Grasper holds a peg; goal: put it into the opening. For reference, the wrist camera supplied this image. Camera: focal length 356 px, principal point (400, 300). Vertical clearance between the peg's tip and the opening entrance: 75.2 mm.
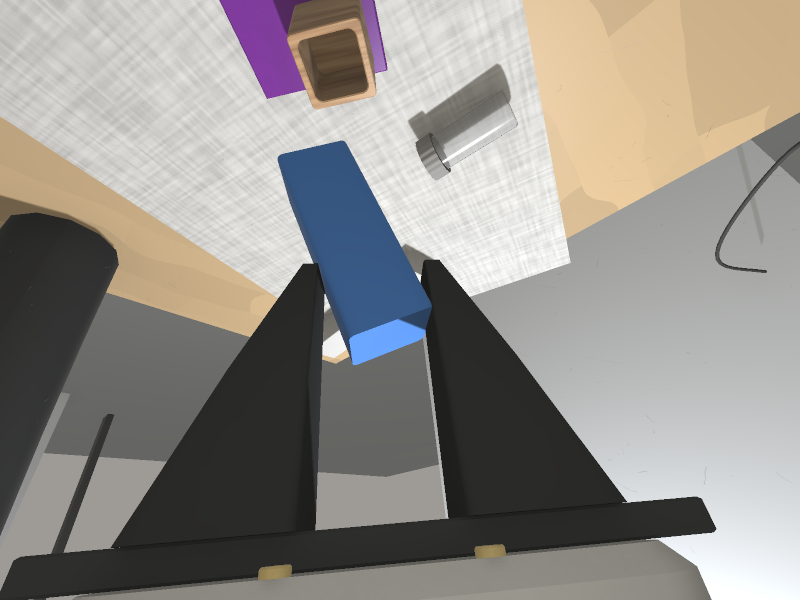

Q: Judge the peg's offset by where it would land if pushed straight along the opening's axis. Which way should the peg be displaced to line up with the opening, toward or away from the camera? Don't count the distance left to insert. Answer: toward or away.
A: toward
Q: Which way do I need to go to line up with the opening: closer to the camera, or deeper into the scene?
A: Closer to the camera.
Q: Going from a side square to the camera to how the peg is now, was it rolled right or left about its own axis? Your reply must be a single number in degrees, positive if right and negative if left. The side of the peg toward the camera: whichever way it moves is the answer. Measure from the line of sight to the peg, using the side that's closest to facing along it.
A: 11
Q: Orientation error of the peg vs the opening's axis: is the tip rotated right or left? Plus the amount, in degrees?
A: 21° left
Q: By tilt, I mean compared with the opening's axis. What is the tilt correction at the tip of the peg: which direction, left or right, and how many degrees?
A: Right, 21°
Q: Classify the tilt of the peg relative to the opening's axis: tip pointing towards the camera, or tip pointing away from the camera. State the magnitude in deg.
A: 3° towards
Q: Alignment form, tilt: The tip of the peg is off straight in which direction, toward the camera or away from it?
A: The tip is off straight by 3° toward the camera.
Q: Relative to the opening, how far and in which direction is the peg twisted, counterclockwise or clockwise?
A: It's twisted 13° clockwise.
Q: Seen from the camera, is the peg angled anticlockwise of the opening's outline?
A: No
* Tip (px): (316, 175)
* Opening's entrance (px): (334, 67)
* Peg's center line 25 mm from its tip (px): (340, 226)
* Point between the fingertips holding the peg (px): (372, 274)
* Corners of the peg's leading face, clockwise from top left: (276, 155), (346, 139), (349, 190), (290, 206)
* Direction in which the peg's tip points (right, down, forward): [-0.40, -0.82, 0.40]
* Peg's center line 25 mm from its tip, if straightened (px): (312, 223)
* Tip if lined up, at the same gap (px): (328, 166)
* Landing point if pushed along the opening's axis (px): (325, 76)
